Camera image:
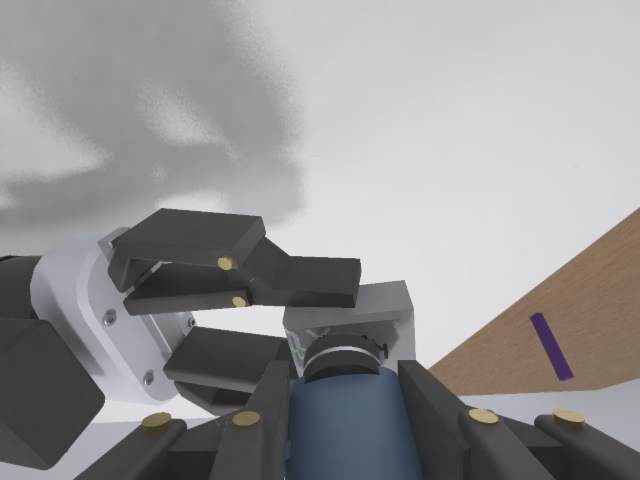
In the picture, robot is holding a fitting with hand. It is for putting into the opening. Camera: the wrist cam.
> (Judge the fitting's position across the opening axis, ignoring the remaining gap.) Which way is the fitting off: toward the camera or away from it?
Toward the camera, 3.2 mm.
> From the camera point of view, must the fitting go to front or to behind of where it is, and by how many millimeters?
To behind, 3.2 mm
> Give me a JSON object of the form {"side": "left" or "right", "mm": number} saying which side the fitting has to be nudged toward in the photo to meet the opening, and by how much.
{"side": "right", "mm": 0.8}
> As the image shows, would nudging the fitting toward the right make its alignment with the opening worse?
No
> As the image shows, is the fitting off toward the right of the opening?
No
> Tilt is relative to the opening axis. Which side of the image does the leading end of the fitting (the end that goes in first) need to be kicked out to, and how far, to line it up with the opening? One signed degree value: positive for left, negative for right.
-3°
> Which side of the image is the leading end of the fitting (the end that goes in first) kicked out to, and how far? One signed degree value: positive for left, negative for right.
3°
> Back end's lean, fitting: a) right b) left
a
